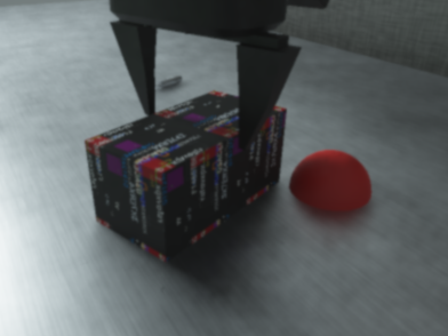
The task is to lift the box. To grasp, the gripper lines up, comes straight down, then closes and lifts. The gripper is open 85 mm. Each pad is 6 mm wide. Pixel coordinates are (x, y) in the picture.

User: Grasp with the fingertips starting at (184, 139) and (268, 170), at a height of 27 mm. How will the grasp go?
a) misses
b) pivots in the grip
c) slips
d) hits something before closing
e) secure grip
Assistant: e
